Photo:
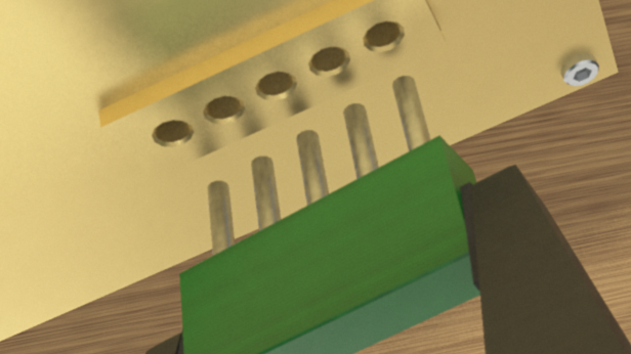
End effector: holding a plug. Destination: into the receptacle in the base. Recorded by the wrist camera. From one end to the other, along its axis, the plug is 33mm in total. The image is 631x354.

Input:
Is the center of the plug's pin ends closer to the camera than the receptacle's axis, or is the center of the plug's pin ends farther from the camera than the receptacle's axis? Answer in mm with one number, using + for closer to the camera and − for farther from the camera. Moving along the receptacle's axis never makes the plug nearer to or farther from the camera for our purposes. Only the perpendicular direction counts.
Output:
-9.1
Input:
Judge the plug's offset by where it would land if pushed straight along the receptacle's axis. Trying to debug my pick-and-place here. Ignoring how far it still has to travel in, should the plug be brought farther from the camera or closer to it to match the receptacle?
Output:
Closer
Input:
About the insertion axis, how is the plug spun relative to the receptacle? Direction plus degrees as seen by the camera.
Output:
CCW 10.6°
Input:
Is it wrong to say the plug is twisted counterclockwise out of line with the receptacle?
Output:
No
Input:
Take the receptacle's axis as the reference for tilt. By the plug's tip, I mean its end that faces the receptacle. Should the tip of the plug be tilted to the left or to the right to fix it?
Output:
The tip should be tilted to the left.
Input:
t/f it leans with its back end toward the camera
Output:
true
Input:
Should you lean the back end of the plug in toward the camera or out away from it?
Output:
away
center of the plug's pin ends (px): [307, 137]
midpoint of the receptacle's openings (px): [276, 86]
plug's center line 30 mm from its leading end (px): [338, 318]
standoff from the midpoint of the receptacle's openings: 2.8 mm
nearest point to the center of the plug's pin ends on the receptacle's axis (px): [280, 101]
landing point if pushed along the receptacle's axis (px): [303, 122]
